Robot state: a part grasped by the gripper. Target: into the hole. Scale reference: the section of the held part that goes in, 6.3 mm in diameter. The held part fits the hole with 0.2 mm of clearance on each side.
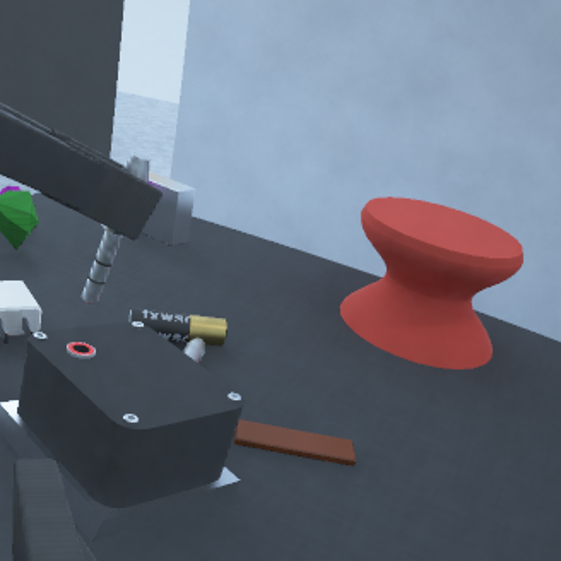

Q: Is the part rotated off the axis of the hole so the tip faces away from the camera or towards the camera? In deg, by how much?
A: 4° away

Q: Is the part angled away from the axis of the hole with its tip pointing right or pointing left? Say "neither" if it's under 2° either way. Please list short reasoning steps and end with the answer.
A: Tip at x=88, y=301
50 mm back along its center line: x=133, y=177
If it were straight, that would be at x=112, y=168
The difference has a component of 22.9 px right
At about 2.92 px/mm, that's 22.9 / 2.92 = 7.8 mm
Its back end leans asin(7.8 / 50) = 9° that way, so its tip points left
So: Left
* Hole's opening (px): x=81, y=348
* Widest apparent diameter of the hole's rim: 18 px
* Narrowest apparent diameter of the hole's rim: 8 px
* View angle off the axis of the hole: 64°
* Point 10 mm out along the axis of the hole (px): x=85, y=324
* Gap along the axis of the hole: 20.1 mm
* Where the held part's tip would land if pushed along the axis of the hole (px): x=79, y=349
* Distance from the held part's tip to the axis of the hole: 1.2 mm
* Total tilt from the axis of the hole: 10°
